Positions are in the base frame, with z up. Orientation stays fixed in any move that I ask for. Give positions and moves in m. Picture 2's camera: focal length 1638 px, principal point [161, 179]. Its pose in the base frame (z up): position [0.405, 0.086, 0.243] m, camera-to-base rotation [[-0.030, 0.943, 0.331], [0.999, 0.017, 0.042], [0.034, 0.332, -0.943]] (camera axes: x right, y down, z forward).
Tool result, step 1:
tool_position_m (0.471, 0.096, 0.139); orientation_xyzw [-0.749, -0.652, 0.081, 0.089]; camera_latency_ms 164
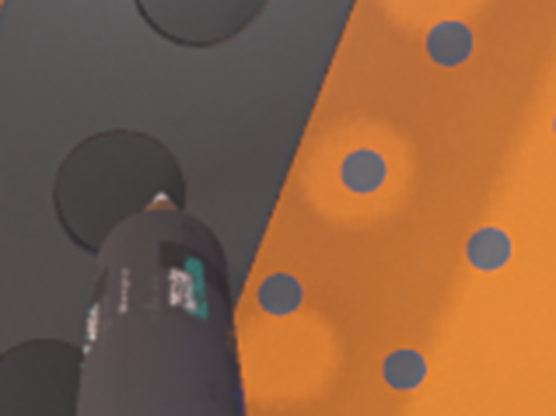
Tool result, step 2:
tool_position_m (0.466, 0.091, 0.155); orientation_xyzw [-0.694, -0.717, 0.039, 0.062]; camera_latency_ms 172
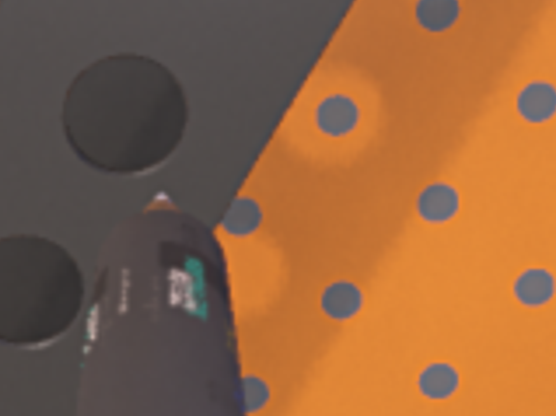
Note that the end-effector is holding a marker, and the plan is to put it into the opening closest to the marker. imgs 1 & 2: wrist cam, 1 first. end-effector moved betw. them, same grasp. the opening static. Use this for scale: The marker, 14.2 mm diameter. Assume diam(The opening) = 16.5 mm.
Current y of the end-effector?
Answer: 0.091 m
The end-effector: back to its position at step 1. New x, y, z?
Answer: (0.471, 0.096, 0.139)
